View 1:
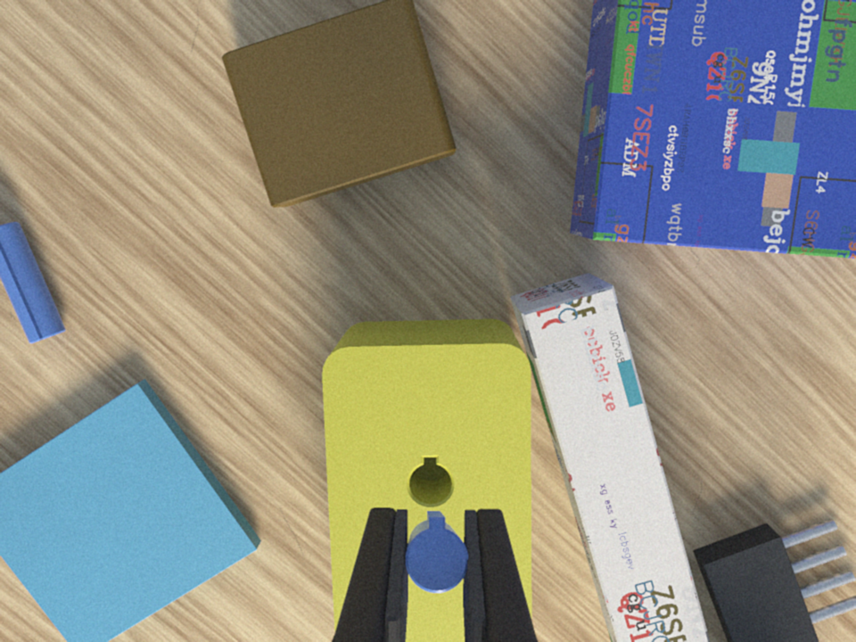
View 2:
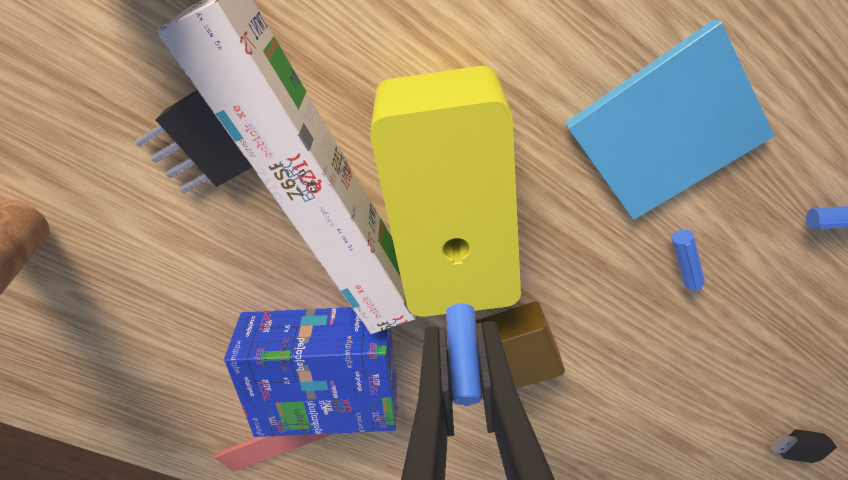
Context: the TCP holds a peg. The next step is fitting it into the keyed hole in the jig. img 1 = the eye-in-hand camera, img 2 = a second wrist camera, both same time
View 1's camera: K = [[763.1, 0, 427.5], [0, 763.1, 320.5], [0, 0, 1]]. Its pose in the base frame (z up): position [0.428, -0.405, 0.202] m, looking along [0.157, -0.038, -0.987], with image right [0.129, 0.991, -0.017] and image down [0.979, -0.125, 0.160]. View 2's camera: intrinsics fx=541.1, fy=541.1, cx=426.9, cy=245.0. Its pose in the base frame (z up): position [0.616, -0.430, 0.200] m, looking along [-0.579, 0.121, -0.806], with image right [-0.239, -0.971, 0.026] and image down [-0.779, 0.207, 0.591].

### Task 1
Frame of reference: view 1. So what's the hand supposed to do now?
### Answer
Swing the peg's tail end 21° farther from the camera, pivoting on its tip. Shift the peg 1 mm left and 1 mm farther from the camera. Then slide it straight in.
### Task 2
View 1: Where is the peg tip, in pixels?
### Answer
[433, 544]
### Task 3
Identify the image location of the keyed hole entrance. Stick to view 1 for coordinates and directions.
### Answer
[430, 484]
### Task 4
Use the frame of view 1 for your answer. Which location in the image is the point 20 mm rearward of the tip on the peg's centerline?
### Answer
[435, 553]
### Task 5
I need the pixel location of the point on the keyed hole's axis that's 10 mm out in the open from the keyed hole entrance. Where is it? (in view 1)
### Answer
[429, 501]
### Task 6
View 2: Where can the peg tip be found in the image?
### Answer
[460, 309]
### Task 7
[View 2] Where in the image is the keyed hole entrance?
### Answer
[456, 249]
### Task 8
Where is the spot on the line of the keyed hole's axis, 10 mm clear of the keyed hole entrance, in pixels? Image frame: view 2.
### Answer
[458, 266]
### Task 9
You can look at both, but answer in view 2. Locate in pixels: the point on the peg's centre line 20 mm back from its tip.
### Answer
[464, 366]
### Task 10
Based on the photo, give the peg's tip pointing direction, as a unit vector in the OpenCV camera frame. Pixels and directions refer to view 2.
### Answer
[-0.04, -0.85, 0.53]
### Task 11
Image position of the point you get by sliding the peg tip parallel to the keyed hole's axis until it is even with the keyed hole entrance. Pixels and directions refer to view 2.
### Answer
[453, 251]
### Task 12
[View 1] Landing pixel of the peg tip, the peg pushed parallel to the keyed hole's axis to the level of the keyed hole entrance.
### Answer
[434, 481]
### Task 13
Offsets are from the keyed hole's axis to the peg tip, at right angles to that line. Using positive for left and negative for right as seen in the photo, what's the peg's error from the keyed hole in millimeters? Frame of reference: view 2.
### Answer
+1 mm
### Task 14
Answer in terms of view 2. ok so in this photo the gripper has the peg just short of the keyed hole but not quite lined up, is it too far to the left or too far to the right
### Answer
too far to the left
